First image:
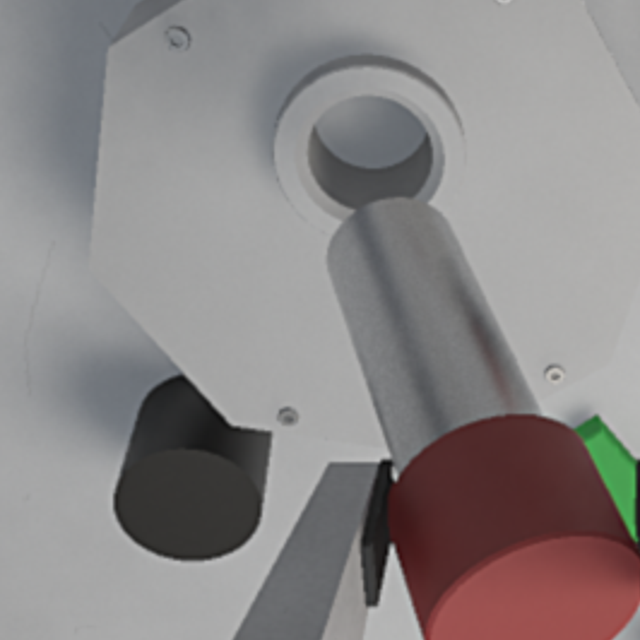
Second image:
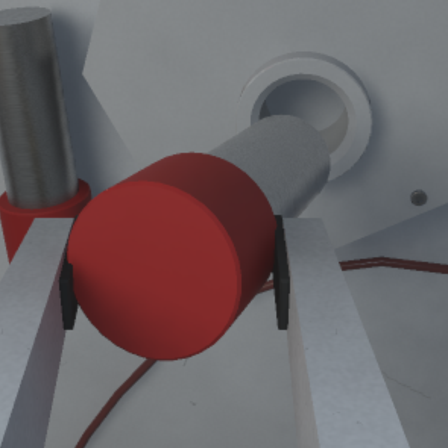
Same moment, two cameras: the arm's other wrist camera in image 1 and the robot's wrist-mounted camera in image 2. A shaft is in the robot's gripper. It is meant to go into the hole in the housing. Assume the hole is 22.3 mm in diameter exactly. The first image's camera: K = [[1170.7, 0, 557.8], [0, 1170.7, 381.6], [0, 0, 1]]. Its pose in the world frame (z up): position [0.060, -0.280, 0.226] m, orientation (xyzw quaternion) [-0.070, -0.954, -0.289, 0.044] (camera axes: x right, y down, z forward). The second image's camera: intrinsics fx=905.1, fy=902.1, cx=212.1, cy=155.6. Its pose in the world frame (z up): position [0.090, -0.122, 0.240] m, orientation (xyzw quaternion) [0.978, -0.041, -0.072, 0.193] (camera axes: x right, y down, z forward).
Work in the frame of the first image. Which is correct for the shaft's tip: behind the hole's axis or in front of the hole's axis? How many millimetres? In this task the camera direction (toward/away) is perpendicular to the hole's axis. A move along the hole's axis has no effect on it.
behind, 2.7 mm

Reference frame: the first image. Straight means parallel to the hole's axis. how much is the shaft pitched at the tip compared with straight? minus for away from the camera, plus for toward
+8.2°

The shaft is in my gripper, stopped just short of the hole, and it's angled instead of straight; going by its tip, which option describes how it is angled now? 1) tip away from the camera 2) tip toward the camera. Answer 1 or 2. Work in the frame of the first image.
2

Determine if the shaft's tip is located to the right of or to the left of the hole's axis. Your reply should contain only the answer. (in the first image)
right

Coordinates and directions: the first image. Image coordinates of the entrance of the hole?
[370, 159]

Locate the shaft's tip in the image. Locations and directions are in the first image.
[391, 254]

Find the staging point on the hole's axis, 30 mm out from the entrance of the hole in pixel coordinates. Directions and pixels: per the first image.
[368, 234]

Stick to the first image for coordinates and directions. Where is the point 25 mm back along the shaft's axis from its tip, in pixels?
[433, 353]

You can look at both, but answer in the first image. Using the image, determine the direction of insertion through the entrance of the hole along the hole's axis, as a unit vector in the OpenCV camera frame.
[-0.12, -0.54, 0.83]

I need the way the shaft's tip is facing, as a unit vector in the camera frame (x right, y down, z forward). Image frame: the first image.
[-0.33, -0.64, 0.69]

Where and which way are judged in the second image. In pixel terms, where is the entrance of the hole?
[303, 124]

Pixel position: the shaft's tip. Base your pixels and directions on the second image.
[283, 161]

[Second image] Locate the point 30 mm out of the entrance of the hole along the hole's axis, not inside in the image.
[298, 172]

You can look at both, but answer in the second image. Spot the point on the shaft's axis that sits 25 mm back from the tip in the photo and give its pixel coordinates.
[249, 190]

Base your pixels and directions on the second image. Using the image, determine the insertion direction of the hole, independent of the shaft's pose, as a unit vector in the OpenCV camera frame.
[0.12, -0.38, 0.91]

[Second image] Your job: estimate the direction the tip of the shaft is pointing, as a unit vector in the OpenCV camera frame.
[0.33, -0.21, 0.92]

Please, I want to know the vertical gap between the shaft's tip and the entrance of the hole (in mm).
31.2 mm

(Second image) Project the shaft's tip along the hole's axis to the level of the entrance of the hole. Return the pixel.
[290, 112]

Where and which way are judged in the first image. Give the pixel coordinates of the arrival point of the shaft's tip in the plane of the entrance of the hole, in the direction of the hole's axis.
[390, 174]

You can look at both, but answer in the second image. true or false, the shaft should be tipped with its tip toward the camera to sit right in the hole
true
